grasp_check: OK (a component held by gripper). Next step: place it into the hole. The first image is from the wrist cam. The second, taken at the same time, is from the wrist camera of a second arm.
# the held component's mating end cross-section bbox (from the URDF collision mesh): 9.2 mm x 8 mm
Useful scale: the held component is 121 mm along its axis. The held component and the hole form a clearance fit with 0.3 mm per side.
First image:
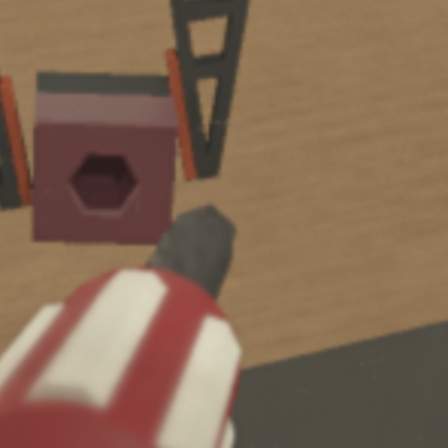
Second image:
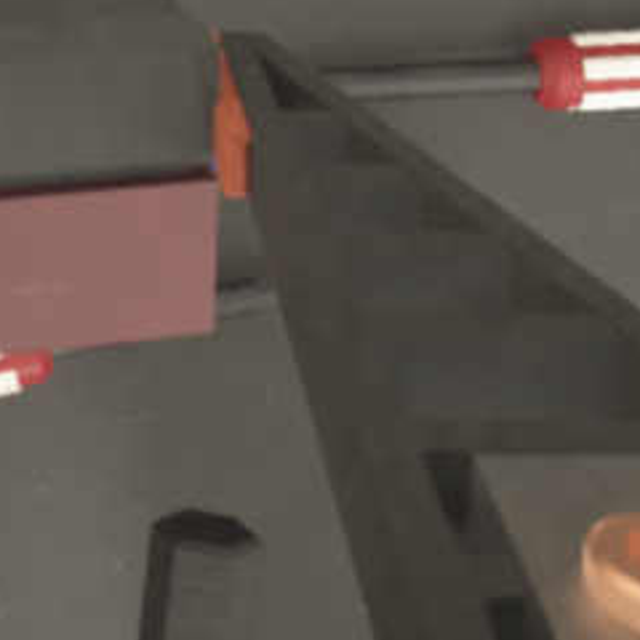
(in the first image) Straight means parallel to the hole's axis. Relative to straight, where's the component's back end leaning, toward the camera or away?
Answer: It's leaning toward the camera.
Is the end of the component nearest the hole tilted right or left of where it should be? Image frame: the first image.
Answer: right
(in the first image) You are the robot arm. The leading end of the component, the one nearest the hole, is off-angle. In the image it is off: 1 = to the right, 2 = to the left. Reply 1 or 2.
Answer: 1
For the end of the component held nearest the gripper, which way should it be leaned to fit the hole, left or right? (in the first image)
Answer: right
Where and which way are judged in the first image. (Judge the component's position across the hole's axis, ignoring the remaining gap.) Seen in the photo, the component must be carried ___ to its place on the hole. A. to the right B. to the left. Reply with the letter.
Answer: B
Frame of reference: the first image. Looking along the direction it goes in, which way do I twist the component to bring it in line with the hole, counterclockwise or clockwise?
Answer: Twist it 22° clockwise.
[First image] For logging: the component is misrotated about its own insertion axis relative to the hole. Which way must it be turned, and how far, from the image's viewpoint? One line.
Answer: clockwise 22 degrees
